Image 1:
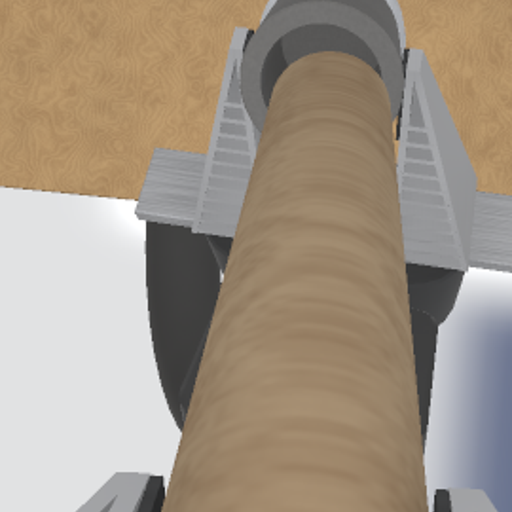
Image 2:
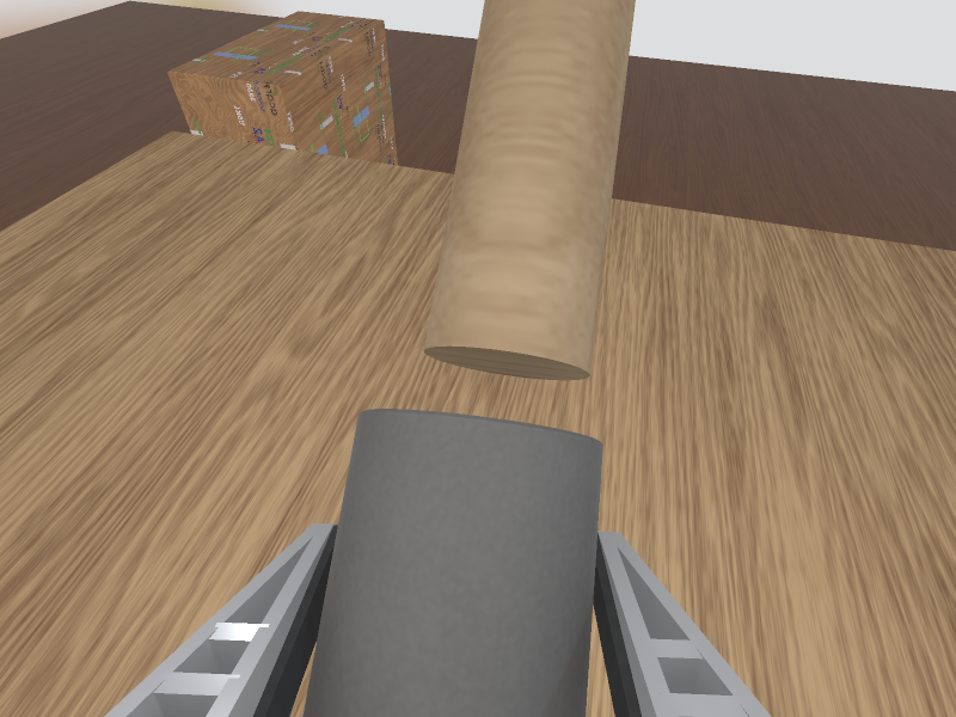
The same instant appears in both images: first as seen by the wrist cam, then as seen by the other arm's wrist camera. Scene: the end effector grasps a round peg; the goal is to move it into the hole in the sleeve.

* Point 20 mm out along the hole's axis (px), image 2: [497, 291]
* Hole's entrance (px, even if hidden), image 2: [480, 429]
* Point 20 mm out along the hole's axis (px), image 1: [313, 116]

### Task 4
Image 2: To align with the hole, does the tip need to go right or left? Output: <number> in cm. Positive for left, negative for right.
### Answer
0.24
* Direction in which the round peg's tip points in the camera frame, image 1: [0.00, -0.50, 0.87]
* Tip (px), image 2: [505, 365]
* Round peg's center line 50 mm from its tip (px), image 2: [554, 38]
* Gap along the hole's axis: 0.88 cm
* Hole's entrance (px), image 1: [321, 84]

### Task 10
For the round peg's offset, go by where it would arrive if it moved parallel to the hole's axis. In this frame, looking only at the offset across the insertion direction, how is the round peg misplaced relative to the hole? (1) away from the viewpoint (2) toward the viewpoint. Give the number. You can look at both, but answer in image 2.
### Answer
2

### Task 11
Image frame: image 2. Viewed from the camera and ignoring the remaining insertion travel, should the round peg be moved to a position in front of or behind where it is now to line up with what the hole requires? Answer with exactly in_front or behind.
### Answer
behind

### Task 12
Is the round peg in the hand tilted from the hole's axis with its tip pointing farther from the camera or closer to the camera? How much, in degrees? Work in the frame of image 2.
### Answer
Farther, 4.9°
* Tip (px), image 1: [330, 109]
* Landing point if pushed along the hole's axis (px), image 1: [333, 95]
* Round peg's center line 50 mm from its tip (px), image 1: [318, 259]
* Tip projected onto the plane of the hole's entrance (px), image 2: [498, 430]
